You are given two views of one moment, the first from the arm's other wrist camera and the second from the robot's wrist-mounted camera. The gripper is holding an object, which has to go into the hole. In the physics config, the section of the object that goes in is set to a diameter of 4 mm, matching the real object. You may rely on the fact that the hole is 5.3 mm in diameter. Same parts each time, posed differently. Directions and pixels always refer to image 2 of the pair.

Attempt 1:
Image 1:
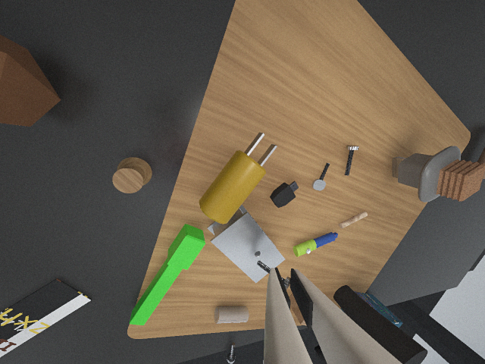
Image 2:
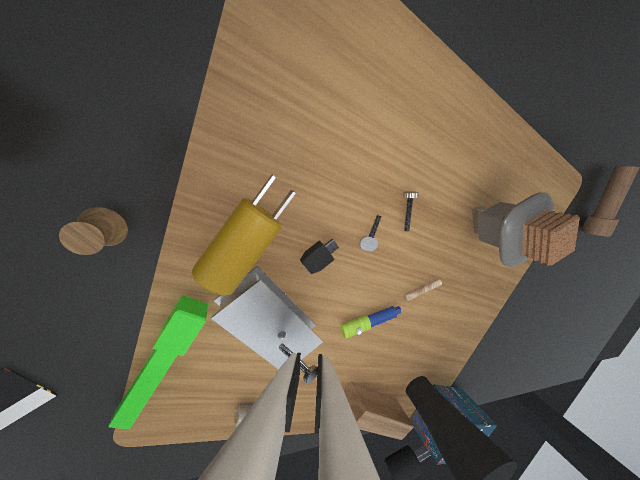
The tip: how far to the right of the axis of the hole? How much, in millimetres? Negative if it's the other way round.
-2.3

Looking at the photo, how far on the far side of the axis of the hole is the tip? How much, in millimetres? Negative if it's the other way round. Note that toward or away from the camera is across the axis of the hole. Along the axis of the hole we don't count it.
2.8
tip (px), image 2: [280, 345]
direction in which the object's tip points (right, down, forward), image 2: [-0.74, -0.35, 0.58]

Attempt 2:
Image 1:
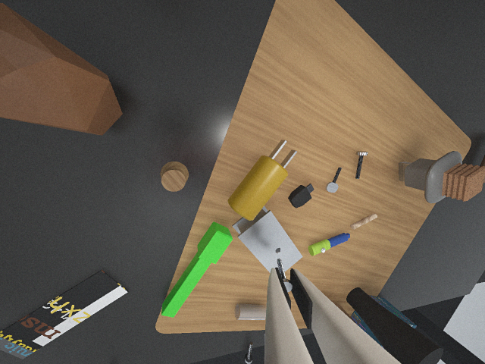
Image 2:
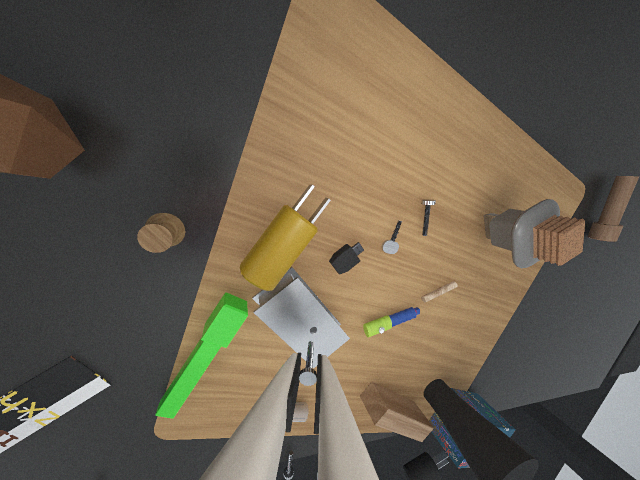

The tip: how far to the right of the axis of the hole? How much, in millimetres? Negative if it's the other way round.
-4.7
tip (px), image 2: [311, 343]
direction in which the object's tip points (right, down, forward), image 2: [0.03, -0.29, 0.96]

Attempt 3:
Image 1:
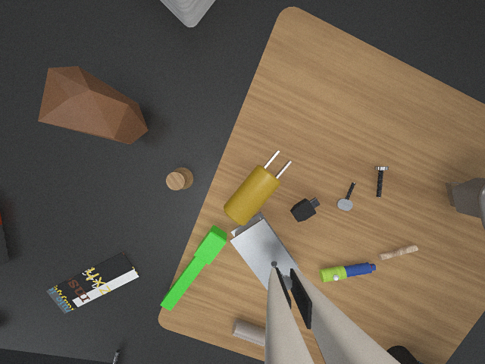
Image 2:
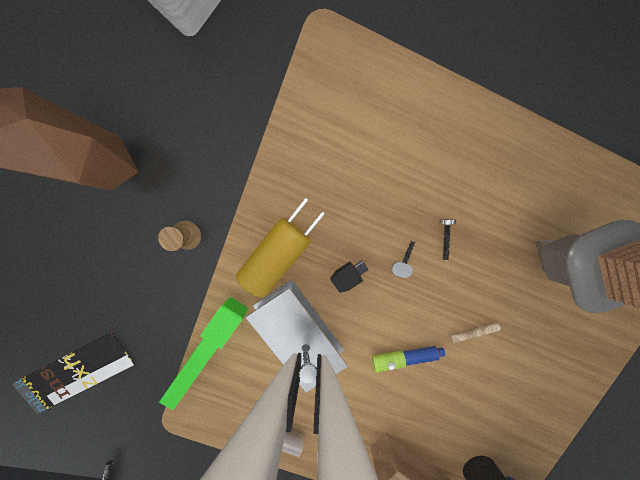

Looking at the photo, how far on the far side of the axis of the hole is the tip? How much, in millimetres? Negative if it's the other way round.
2.0
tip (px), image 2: [305, 353]
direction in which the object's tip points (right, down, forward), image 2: [-0.11, 0.07, 0.99]

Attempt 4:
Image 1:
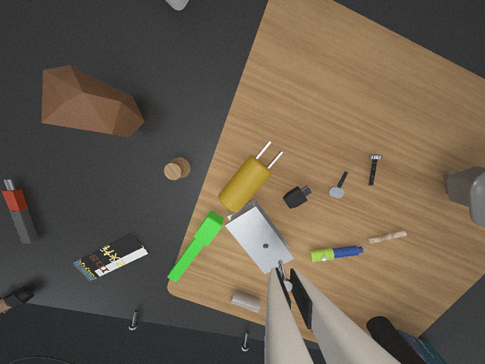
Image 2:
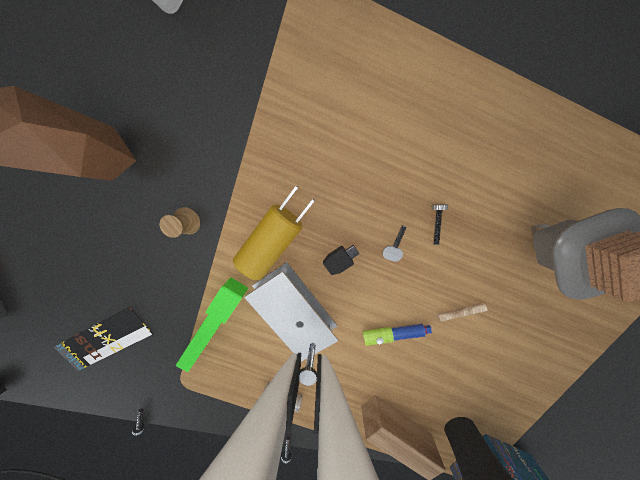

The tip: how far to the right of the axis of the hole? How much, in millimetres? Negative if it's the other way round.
10.5

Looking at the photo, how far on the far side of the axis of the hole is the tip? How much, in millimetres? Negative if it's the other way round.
0.3
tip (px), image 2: [312, 345]
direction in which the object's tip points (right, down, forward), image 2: [0.07, -0.22, 0.97]

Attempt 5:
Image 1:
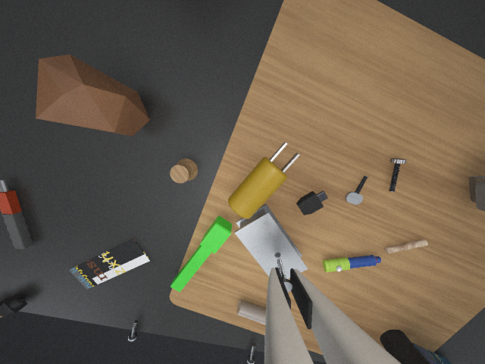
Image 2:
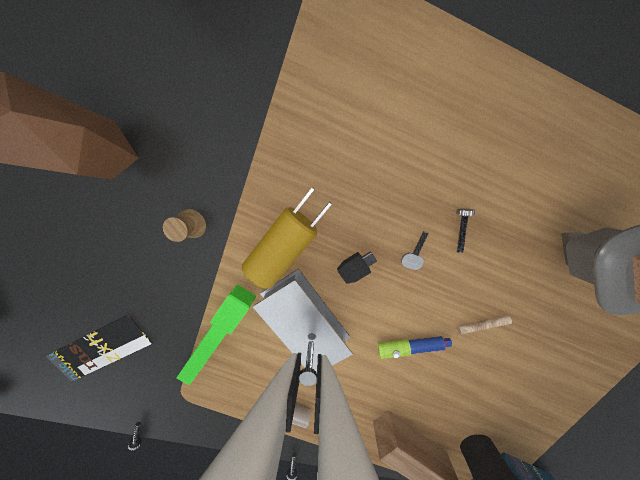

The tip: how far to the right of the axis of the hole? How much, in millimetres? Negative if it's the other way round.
0.0

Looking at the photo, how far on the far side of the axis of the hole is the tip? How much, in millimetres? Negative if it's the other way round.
0.0
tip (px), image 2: [311, 343]
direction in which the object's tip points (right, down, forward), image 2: [0.03, -0.29, 0.96]

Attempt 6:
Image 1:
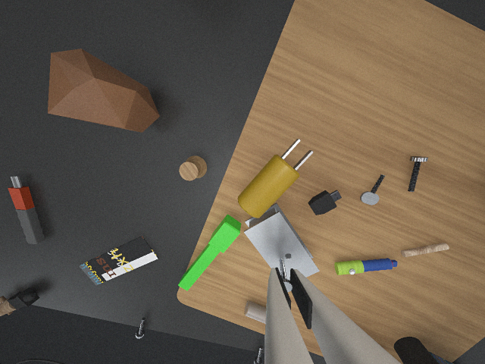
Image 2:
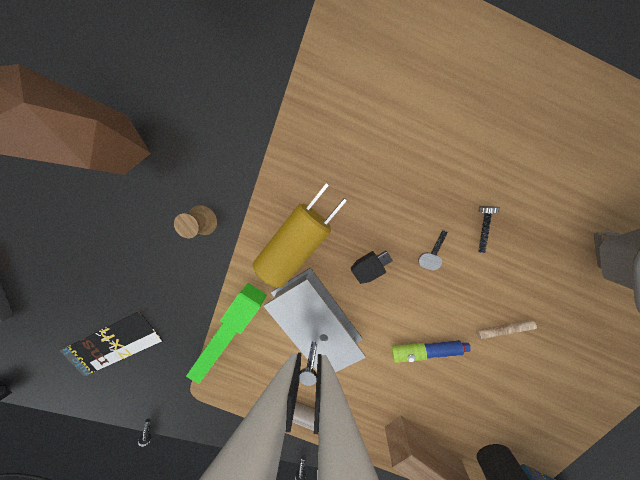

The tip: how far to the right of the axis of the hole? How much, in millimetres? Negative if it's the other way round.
-5.5

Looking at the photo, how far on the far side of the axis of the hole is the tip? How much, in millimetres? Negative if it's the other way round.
3.0
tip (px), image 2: [314, 343]
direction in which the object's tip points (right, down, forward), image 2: [0.11, -0.29, 0.95]
